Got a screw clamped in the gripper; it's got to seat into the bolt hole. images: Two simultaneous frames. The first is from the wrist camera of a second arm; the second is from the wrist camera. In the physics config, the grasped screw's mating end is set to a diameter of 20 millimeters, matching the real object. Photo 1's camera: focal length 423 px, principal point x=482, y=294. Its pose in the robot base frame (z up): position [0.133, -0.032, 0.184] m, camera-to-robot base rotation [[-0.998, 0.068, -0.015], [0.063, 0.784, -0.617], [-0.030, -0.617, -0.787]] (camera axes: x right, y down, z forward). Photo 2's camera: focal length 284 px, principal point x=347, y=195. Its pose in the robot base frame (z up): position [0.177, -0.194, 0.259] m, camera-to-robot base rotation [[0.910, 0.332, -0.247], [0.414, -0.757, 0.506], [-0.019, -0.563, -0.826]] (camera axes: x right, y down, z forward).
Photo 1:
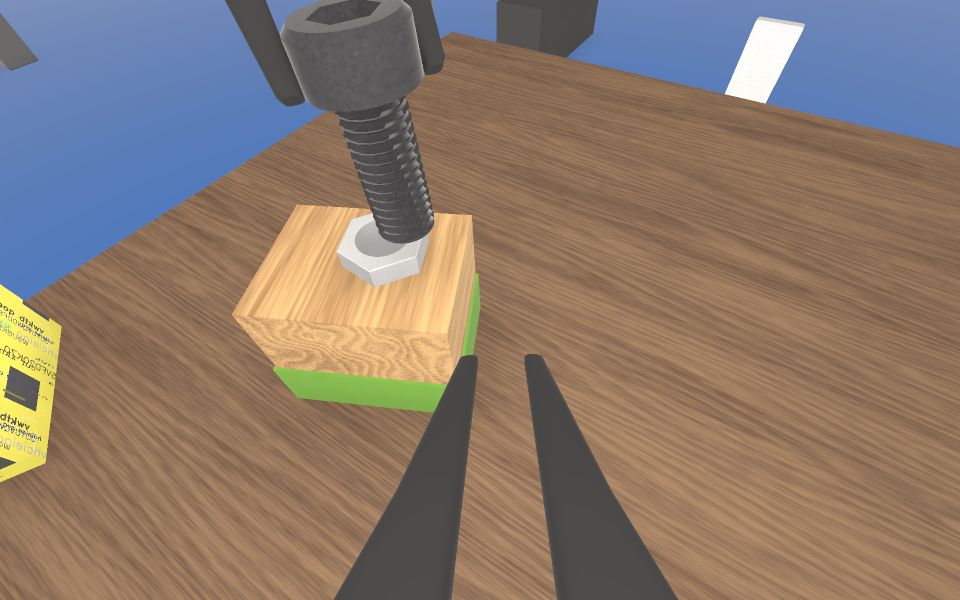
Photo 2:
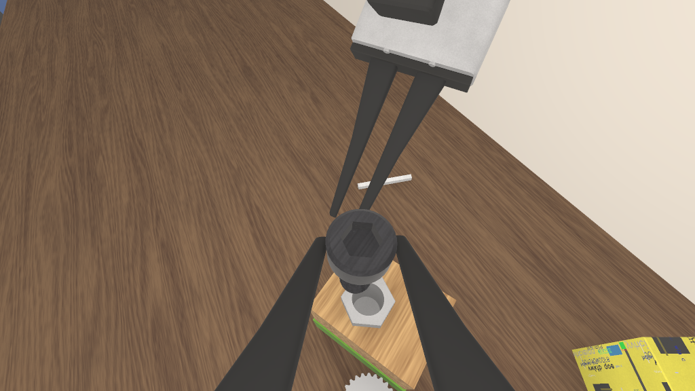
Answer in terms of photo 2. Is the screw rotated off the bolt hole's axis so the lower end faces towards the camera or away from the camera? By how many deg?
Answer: 4° away
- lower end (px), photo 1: x=407, y=225
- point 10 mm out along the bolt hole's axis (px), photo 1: x=376, y=216

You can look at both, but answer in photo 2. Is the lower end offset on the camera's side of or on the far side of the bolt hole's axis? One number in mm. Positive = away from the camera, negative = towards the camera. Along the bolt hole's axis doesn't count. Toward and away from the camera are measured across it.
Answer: 9.1
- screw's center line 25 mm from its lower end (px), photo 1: x=388, y=161
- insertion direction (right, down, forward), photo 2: [0.02, 0.56, 0.83]
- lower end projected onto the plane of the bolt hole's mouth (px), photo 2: x=355, y=282
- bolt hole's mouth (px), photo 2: x=368, y=298
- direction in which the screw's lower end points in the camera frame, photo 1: [0.09, 0.65, 0.76]
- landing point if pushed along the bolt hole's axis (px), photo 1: x=411, y=246
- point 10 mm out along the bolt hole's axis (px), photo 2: x=368, y=294

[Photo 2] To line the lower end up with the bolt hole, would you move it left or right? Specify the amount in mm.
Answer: 8.9 mm right

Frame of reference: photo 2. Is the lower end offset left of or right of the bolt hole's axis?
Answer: left
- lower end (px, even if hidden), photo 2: x=355, y=277
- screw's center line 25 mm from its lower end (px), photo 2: x=357, y=266
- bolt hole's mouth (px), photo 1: x=382, y=236

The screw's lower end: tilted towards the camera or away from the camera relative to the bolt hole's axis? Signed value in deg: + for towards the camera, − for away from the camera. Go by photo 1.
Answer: 3

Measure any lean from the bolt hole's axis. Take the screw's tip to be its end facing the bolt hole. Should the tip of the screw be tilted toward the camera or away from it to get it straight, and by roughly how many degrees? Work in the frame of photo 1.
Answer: Away from the camera, 3°

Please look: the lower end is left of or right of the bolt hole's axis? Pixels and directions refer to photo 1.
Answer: right

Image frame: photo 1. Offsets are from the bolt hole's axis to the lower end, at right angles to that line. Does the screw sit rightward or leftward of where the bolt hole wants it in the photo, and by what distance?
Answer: Rightward, 9.6 mm
